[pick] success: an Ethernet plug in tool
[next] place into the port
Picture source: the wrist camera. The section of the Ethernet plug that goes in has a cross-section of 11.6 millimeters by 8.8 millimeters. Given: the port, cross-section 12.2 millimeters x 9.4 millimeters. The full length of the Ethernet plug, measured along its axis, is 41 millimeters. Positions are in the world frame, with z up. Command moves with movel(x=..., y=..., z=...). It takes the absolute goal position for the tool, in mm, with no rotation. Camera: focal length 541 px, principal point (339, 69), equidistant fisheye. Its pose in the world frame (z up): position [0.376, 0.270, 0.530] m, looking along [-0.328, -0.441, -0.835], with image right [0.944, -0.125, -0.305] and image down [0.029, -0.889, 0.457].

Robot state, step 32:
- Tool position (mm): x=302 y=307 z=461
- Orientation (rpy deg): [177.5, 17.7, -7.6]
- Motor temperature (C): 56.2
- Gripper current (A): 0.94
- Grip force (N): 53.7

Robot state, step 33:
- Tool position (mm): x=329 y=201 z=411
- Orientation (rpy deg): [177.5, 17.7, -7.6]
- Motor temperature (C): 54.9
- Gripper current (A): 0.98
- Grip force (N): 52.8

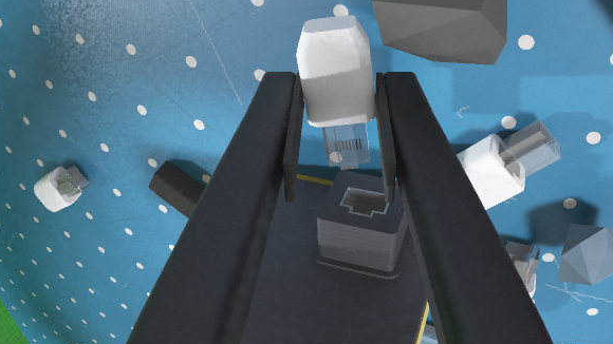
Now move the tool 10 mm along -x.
movel(x=319, y=201, z=411)
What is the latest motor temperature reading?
54.9 C
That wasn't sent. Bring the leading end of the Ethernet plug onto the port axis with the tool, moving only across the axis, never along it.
movel(x=335, y=200, z=414)
